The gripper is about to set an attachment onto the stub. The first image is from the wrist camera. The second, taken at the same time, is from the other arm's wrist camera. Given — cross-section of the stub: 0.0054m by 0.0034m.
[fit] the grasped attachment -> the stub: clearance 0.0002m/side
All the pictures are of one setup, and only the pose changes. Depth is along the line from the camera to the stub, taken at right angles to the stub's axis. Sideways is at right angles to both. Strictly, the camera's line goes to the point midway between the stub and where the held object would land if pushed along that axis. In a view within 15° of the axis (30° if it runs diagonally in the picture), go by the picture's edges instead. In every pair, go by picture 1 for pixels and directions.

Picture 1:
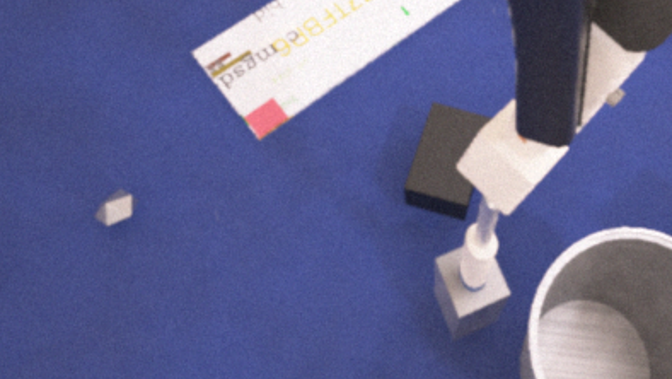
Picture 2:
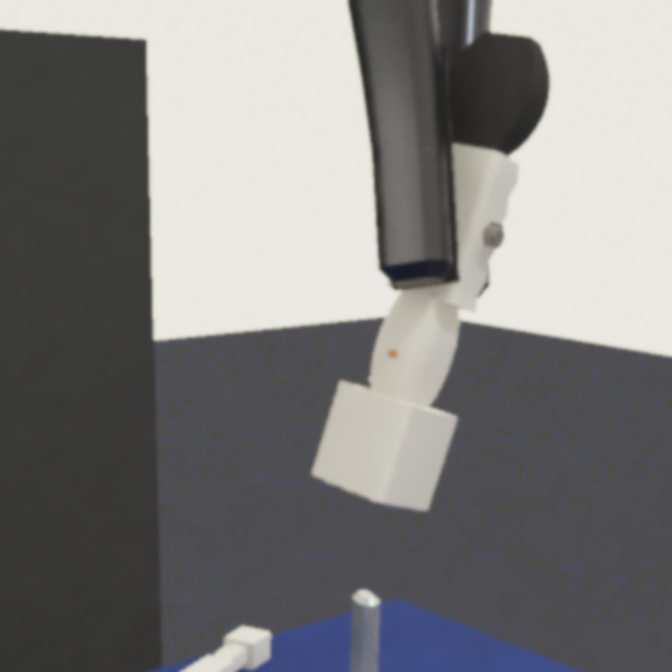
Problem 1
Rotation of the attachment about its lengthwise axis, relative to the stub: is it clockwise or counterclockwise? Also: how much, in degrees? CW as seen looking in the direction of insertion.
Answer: 24.6° counterclockwise
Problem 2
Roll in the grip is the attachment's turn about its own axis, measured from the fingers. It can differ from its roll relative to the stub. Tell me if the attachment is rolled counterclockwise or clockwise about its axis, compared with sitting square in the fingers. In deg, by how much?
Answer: 15.6° clockwise
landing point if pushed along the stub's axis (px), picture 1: (492, 196)

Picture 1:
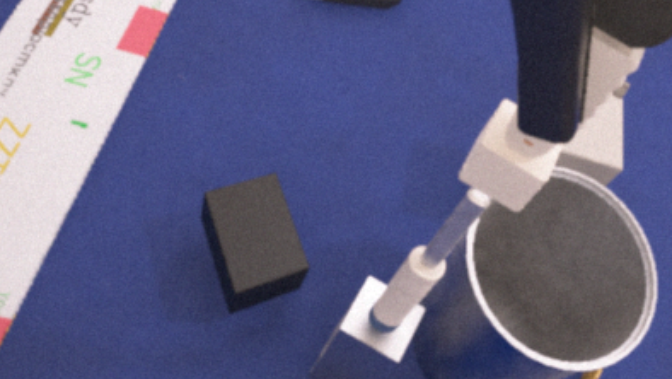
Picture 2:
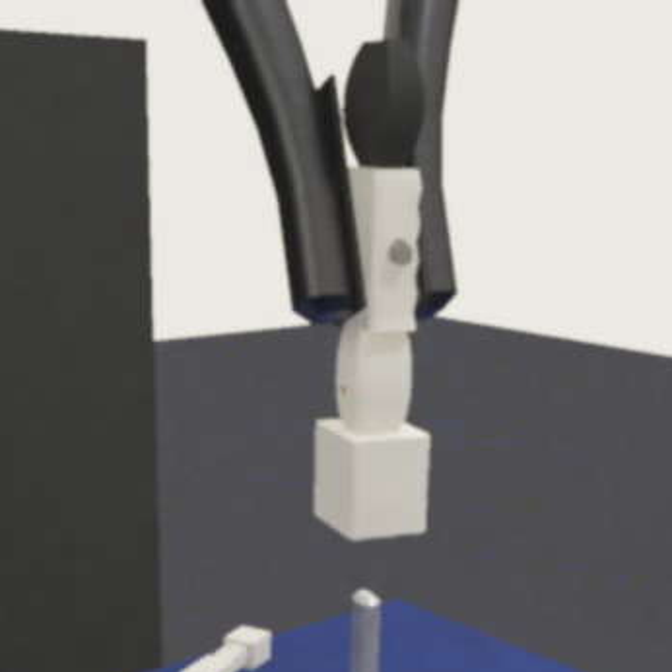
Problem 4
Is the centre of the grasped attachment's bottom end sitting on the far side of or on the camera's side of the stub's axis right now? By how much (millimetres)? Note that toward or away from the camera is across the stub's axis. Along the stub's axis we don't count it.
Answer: 0.0 mm
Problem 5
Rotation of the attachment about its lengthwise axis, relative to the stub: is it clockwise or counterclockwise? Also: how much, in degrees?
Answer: 0.0°
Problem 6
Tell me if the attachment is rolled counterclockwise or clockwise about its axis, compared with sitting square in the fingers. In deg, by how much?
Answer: 0.0°
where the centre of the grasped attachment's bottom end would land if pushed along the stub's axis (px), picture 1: (480, 195)

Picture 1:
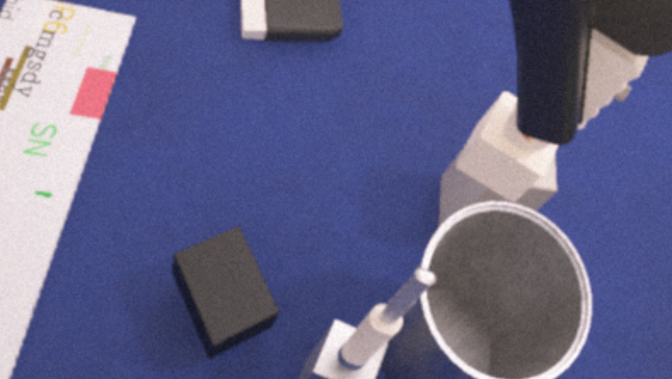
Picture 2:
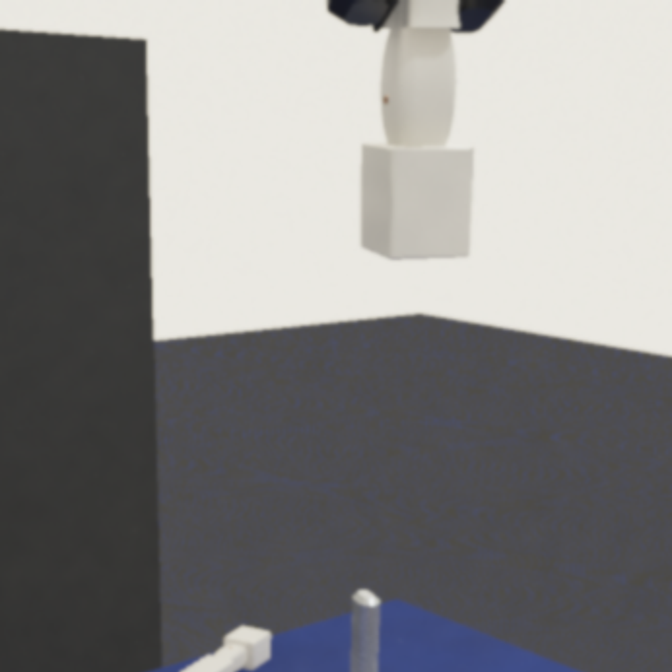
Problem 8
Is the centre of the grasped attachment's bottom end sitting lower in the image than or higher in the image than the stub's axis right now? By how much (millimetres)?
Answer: 7.7 mm higher
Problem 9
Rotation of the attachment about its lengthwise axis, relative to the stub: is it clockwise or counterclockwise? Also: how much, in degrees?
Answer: 7.0° clockwise
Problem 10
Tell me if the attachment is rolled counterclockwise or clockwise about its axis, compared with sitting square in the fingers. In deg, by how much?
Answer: 0.1° counterclockwise
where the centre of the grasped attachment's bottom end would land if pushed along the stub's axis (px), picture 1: (426, 245)

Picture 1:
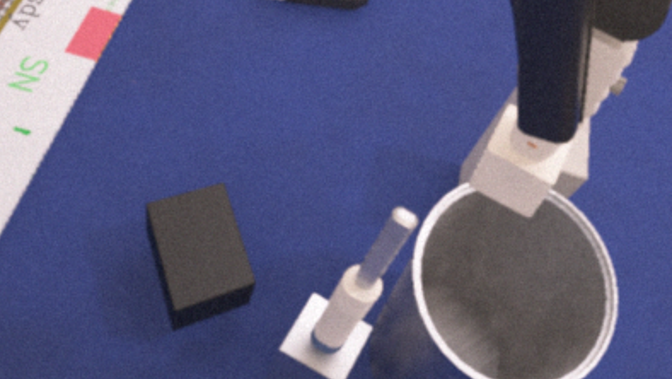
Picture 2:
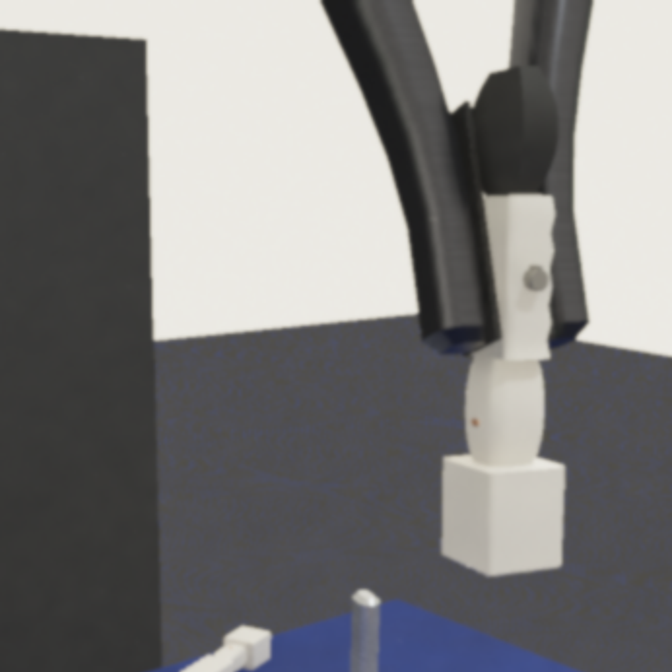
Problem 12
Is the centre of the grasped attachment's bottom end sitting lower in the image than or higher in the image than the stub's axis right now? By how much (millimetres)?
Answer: 7.6 mm higher
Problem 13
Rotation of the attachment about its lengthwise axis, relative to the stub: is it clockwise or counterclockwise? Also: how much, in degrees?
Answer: 0.0°
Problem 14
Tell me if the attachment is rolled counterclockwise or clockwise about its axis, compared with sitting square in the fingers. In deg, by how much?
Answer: 0.0°
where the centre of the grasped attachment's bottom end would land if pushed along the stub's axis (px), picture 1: (495, 195)

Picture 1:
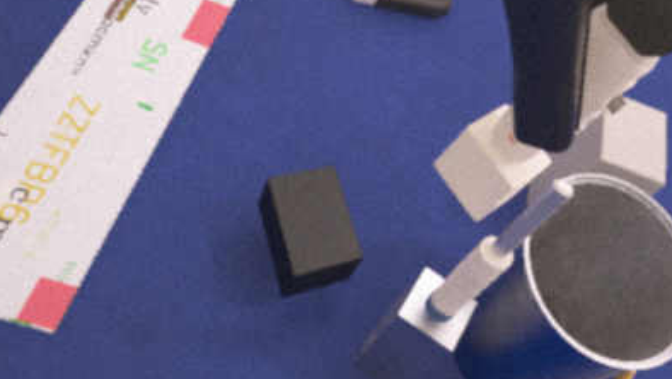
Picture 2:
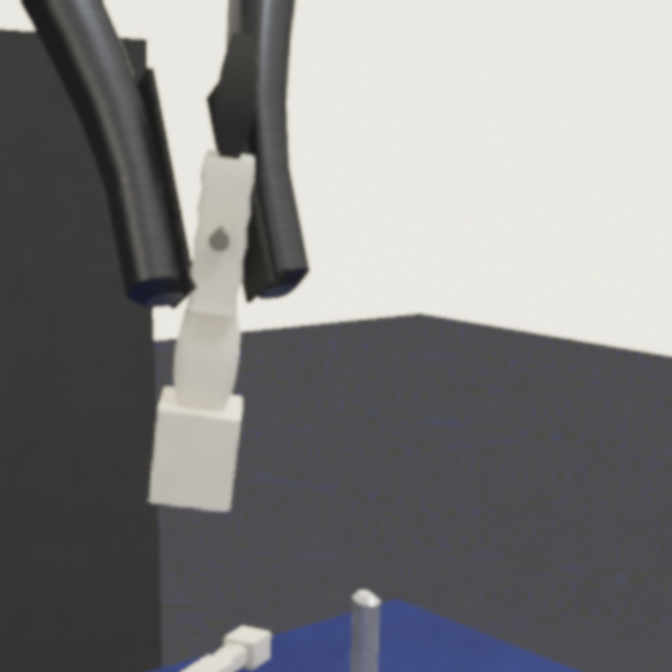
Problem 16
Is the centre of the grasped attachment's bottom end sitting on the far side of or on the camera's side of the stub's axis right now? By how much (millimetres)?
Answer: 25.1 mm to the camera's side
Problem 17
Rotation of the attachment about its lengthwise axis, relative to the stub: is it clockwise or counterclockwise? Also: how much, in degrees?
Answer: 20.5° clockwise
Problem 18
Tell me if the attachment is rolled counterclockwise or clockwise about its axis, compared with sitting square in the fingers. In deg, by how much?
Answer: 24.5° clockwise
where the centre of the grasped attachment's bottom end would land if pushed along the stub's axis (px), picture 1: (452, 205)

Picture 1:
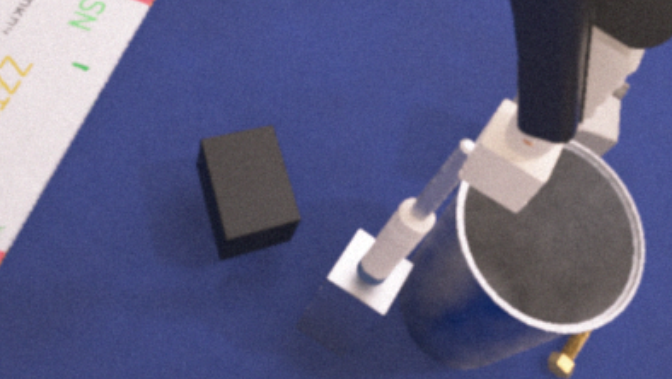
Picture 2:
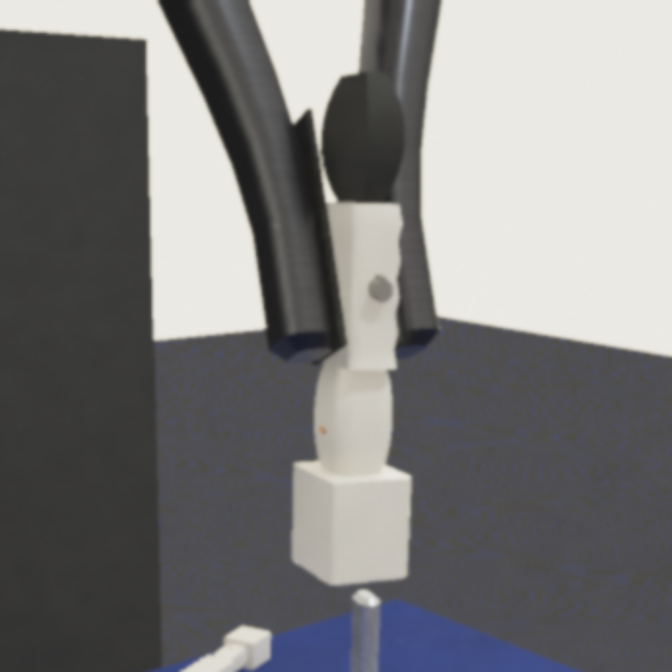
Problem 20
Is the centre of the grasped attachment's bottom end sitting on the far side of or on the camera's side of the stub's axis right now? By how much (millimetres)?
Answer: 5.1 mm to the camera's side
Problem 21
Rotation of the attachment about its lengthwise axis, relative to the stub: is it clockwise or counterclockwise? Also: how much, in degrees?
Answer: 1.0° counterclockwise
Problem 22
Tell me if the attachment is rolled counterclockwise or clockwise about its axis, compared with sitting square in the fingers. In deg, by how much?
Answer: 1.2° clockwise
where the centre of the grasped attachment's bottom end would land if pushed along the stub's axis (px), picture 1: (486, 186)
